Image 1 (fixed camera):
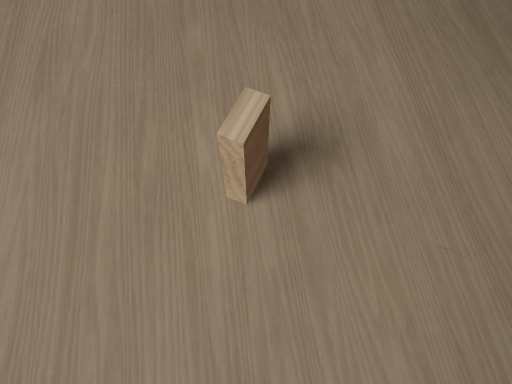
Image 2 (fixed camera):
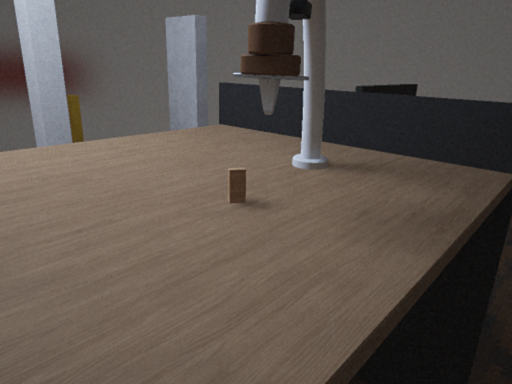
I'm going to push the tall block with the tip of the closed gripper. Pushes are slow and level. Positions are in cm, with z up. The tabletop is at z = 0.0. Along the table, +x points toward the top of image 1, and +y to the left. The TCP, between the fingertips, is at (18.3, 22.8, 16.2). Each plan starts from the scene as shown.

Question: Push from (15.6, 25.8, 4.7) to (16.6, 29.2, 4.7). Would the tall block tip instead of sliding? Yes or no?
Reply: Yes

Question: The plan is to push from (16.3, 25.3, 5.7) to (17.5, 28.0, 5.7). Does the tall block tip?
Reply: Yes
